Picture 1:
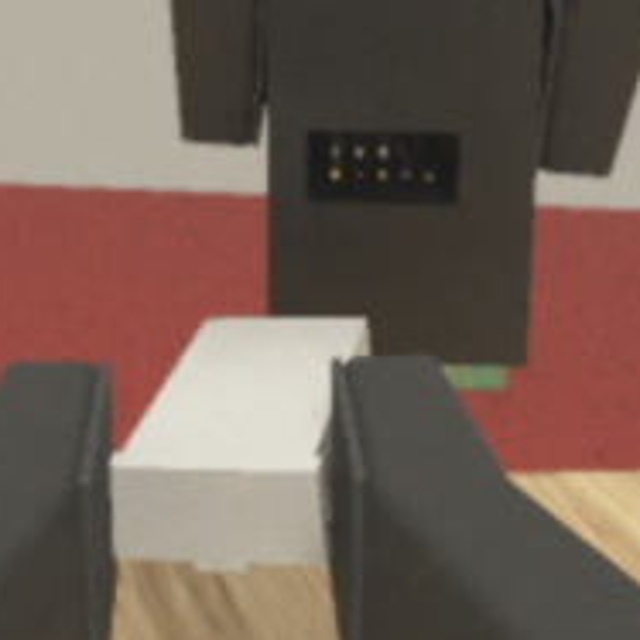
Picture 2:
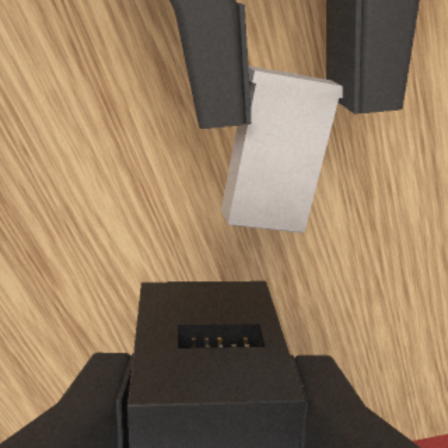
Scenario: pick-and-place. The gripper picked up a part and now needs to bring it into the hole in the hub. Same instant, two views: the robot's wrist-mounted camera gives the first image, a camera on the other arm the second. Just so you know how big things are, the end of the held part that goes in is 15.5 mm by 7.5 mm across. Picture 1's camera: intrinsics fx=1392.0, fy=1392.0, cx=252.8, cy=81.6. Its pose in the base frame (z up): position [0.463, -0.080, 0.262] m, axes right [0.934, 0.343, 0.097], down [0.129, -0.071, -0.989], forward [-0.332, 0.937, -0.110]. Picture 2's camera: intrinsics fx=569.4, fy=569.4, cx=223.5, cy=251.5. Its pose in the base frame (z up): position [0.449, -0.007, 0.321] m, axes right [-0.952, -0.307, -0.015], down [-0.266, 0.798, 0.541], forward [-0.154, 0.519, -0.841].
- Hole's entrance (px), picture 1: (382, 168)
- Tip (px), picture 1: (290, 353)
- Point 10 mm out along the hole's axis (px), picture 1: (383, 199)
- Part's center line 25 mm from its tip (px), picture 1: (224, 491)
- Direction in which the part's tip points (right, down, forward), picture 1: [0.23, -0.25, 0.94]
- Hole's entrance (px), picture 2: (220, 335)
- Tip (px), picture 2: (261, 222)
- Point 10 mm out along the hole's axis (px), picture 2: (222, 288)
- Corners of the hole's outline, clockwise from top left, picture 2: (177, 324), (259, 323), (265, 346), (178, 348)
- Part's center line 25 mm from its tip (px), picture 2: (290, 95)
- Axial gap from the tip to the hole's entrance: 17.8 mm
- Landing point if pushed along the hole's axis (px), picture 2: (256, 300)
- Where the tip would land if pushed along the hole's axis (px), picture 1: (299, 282)

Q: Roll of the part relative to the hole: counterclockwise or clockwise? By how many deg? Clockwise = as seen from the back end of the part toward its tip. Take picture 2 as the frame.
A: Counterclockwise, 6.1 degrees

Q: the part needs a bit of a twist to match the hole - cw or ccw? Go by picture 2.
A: cw

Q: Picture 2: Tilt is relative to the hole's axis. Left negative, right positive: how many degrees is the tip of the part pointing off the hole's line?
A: -8.5°

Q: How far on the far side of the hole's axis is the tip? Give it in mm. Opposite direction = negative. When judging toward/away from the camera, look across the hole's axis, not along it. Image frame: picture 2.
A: 14.2

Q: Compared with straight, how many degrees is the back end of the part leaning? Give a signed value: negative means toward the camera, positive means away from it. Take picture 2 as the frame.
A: +2.0°

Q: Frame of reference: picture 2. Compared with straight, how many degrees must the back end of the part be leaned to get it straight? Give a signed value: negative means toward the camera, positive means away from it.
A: -2.0°

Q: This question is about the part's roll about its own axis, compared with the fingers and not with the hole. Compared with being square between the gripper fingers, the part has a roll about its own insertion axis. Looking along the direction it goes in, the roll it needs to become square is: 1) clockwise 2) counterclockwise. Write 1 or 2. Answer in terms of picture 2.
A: 1

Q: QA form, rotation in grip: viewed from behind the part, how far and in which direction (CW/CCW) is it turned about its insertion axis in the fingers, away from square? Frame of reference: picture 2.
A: 6.2° CCW

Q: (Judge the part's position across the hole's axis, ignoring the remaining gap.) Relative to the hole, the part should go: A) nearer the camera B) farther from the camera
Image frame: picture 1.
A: A

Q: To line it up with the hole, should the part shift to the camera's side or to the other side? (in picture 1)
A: the camera's side
